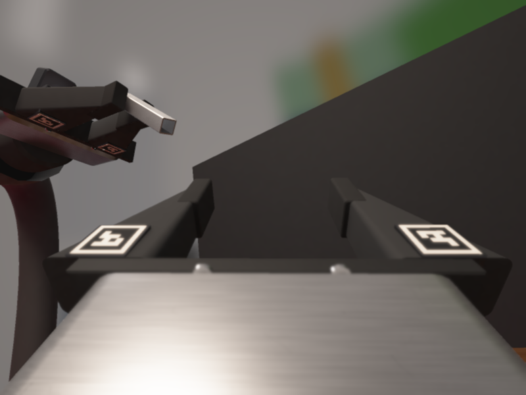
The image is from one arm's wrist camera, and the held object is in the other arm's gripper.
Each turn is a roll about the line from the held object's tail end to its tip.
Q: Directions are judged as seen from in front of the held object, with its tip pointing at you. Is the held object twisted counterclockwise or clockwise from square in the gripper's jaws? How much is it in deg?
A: Counterclockwise, 19.0°

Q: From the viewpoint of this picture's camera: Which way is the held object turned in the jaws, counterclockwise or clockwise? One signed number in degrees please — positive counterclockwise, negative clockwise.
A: 19.0

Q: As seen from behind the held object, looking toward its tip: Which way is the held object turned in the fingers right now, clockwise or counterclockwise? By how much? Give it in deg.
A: Clockwise, 19.0°

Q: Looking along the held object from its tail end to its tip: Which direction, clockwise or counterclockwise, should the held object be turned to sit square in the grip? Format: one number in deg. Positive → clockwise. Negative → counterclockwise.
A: -19.0
